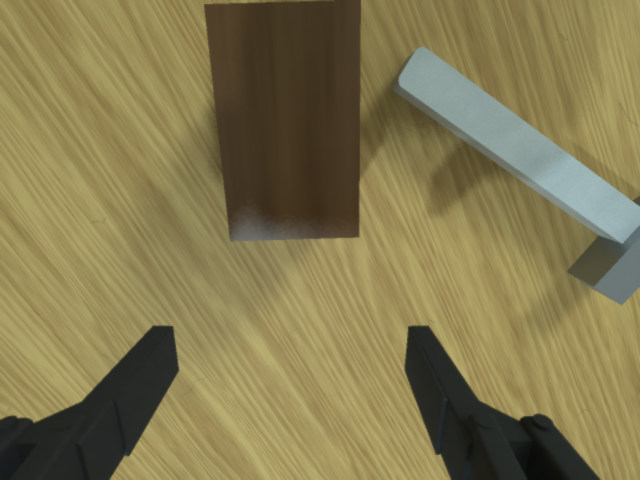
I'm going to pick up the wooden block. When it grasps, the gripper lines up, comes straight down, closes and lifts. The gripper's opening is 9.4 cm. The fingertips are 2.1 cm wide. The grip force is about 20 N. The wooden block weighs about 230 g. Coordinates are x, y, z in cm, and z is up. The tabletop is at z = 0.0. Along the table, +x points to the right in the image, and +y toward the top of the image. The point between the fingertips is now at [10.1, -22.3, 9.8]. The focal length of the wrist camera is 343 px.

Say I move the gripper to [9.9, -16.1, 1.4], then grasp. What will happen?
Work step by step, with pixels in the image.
Open fingertips: [216, 174] and [375, 174]
Their height above the table: 1.4 cm
Way in: clear.
The fingers overlap it by 6.2 cm from their tips.
Width at the pads: 5.6 cm
Once gripped, the pads press on it head-on.
Weight: about 230 g
Center of mass: [294, 132], 2.4 cm horizontally from the middle of where it's gripped
The pads can hold that.
Answer: It's held firmly, and lifts cleanly.
